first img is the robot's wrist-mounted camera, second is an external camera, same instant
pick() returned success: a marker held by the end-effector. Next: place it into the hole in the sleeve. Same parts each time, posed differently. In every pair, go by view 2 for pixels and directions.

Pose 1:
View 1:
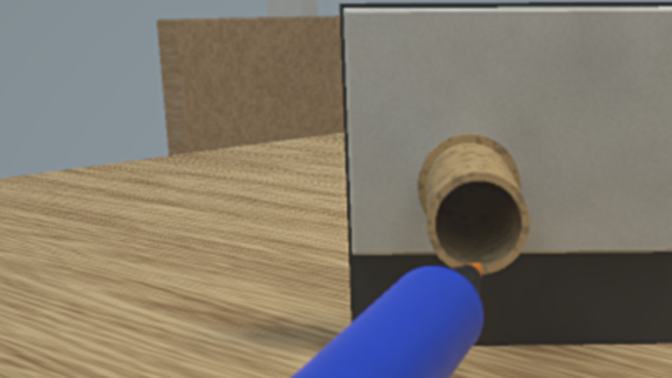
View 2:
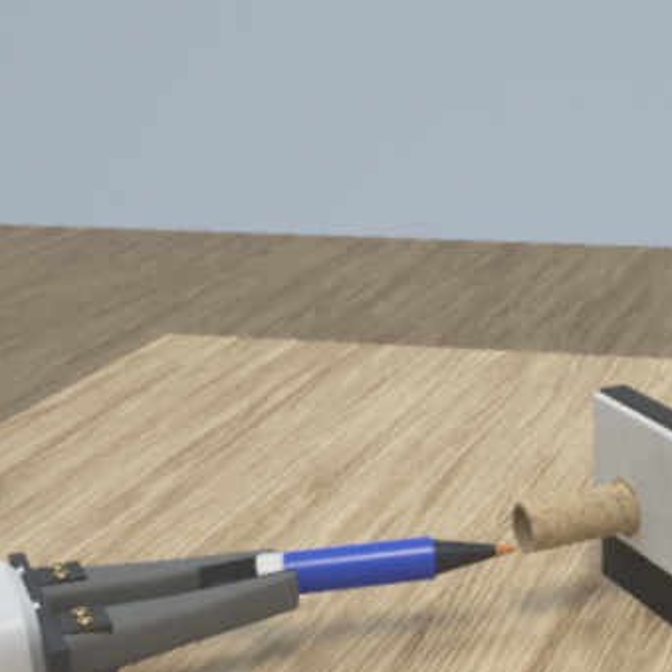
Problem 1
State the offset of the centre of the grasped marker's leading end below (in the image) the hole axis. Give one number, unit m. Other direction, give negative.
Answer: 0.0073

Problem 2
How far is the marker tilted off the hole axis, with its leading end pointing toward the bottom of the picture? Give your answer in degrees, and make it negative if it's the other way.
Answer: 5
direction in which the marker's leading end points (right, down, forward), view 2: [0.98, -0.09, 0.19]

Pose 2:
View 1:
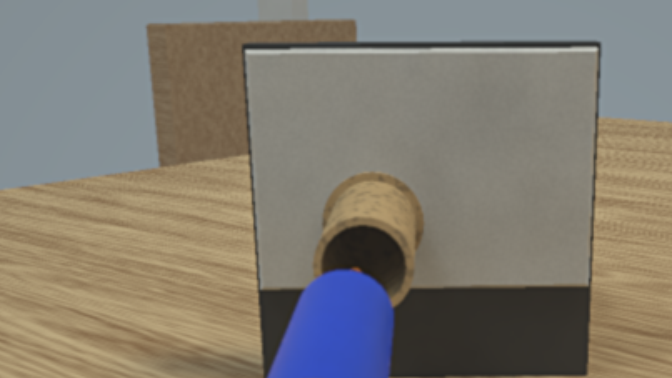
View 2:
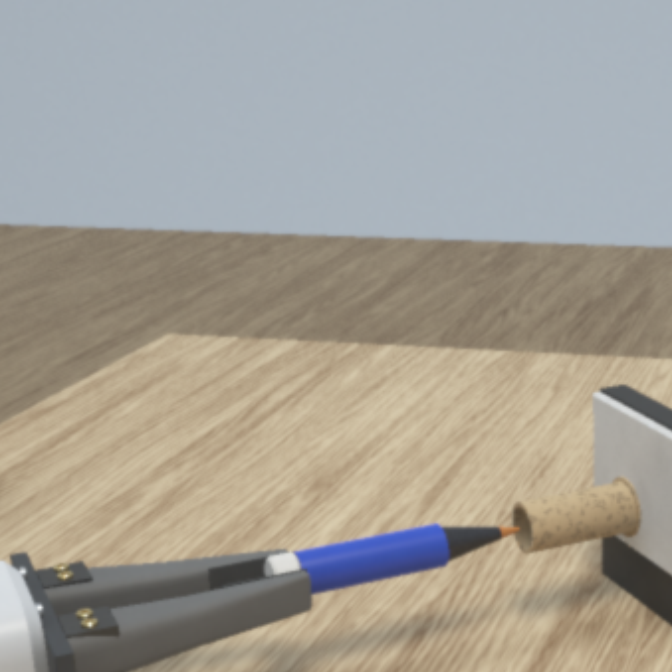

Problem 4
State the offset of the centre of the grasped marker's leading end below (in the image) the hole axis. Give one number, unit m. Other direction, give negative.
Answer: 0.0002

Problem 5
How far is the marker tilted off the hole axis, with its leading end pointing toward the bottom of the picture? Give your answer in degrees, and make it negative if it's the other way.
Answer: 0
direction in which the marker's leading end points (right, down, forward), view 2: [0.89, -0.15, 0.44]

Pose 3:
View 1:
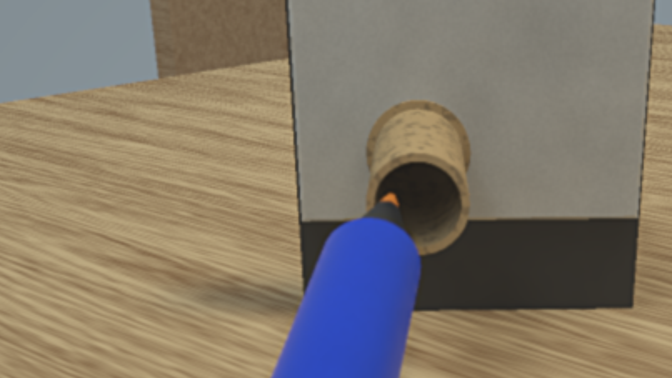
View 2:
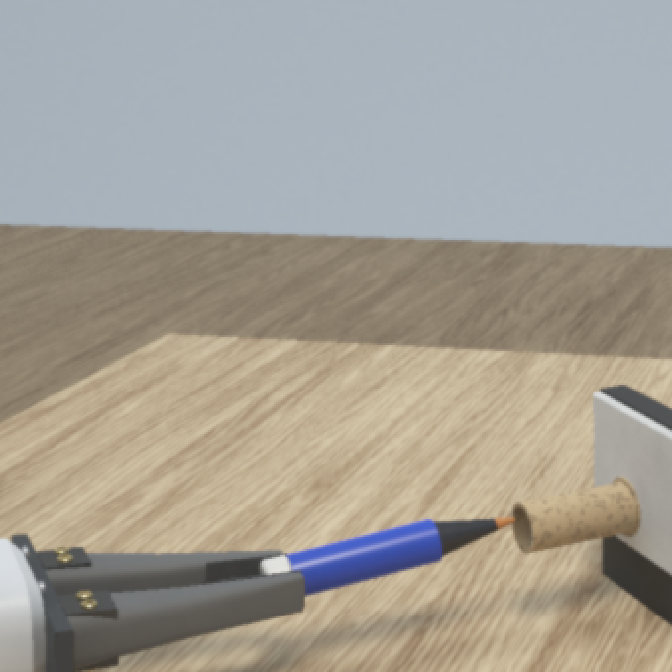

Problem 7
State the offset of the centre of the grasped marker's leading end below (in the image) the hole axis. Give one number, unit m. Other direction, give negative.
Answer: -0.0036

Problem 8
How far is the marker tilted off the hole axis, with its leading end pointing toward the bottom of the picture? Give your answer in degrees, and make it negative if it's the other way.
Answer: -3
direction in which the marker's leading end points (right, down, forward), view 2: [0.92, -0.21, 0.34]
